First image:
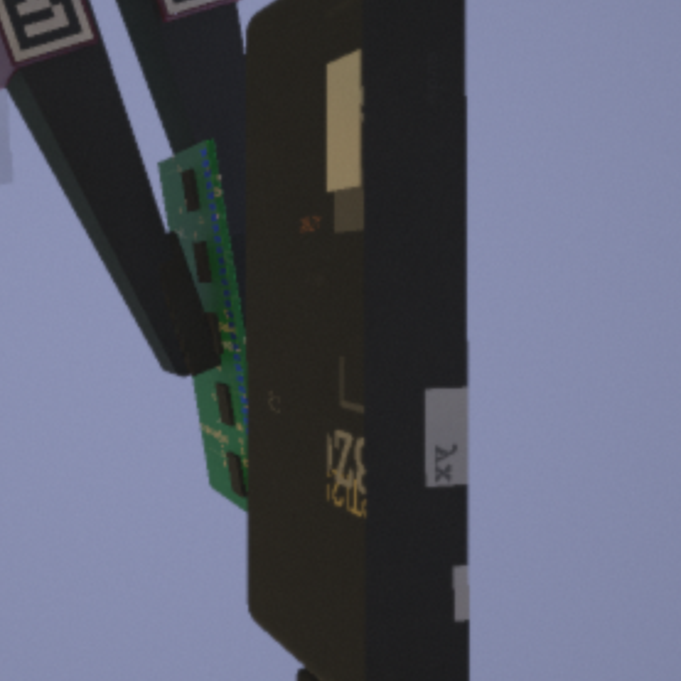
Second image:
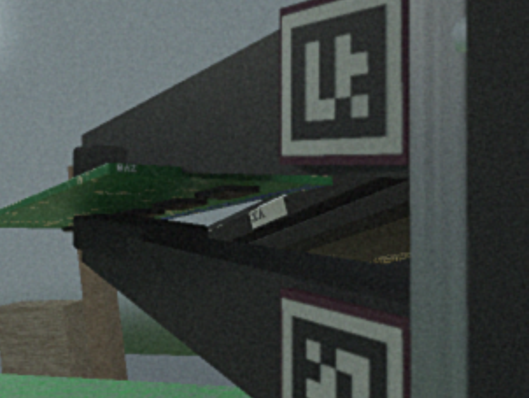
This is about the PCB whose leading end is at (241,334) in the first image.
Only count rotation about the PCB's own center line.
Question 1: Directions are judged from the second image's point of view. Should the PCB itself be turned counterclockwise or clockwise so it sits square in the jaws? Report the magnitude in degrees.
clockwise, 11°
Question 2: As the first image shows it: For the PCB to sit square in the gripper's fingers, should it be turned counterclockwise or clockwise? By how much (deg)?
counterclockwise, 11°
